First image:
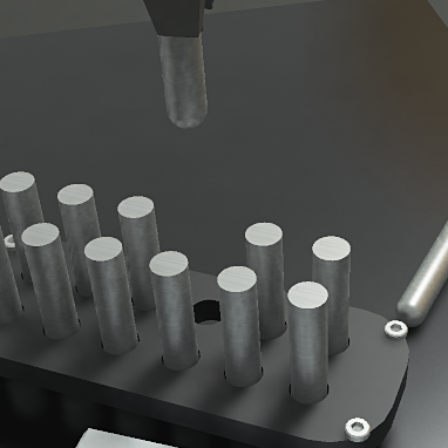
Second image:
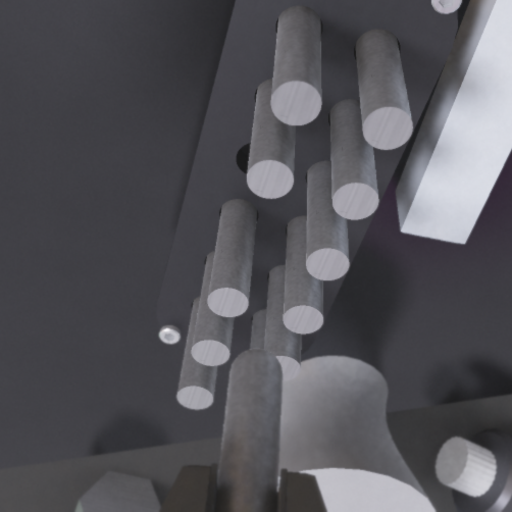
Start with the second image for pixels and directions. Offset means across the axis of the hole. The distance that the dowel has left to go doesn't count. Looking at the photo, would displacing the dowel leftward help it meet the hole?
Yes
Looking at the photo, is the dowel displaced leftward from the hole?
No
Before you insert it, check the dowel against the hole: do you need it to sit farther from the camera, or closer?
Farther
